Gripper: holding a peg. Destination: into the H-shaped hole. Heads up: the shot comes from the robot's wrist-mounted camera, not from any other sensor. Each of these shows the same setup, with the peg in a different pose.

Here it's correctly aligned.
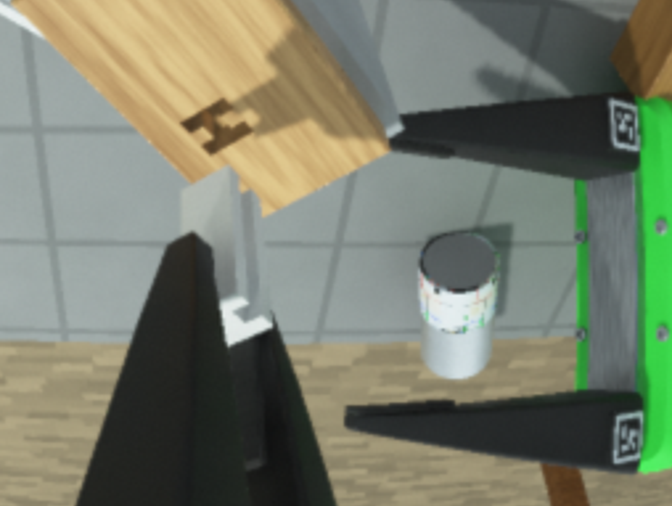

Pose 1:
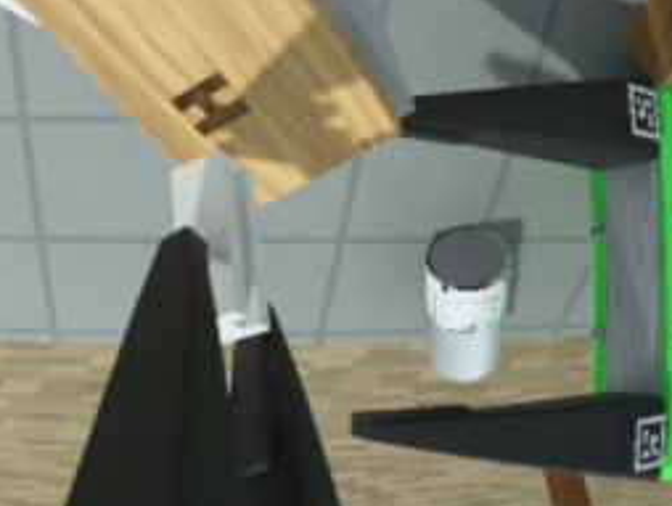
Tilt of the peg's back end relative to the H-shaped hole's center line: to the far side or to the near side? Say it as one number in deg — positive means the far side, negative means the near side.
+17
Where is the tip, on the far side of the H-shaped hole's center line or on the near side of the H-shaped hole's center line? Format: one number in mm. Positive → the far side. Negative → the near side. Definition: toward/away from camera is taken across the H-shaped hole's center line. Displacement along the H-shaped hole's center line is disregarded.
+6.7
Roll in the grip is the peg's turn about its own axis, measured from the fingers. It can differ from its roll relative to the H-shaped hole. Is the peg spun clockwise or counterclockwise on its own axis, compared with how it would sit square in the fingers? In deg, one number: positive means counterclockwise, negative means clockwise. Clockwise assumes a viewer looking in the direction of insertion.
-1
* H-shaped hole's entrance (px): (211, 105)
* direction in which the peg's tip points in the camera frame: [-0.03, -0.86, 0.51]

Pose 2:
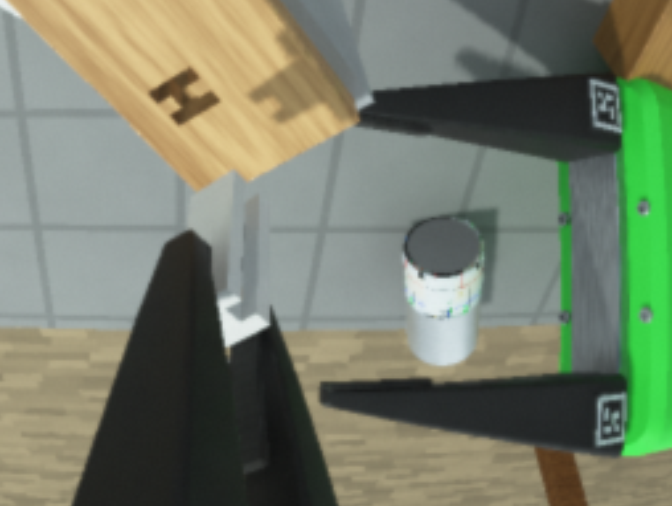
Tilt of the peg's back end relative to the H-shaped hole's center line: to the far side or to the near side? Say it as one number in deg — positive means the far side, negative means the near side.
-3
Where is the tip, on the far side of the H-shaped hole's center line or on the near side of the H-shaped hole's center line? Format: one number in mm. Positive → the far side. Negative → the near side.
+5.7
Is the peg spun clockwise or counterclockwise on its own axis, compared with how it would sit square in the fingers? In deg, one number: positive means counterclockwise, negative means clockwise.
+6
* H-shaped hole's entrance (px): (184, 97)
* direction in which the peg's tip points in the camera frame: [0.12, -0.63, 0.77]

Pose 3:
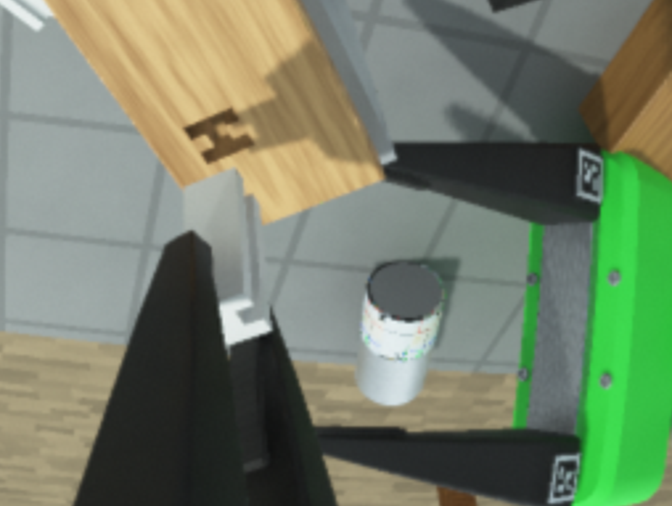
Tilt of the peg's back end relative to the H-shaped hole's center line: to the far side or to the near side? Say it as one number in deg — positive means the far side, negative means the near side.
-1
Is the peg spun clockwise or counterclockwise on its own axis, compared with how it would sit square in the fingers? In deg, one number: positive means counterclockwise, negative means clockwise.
-8
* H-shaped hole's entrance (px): (219, 136)
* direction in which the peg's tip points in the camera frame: [0.04, -0.67, 0.74]

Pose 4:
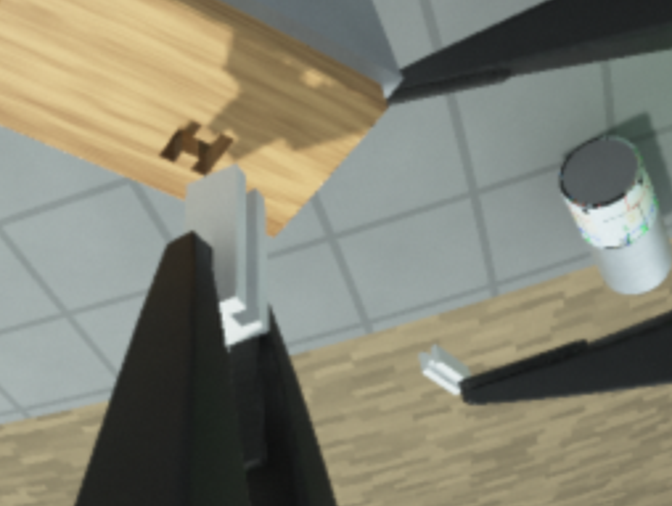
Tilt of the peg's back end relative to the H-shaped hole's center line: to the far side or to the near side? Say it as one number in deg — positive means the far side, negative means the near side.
+3
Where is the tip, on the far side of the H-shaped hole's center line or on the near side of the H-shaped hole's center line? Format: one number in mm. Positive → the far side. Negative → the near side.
+1.1
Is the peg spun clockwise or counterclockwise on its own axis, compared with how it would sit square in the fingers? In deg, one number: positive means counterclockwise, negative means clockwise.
-4
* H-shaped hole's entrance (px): (196, 147)
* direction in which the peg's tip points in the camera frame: [0.08, -0.71, 0.70]
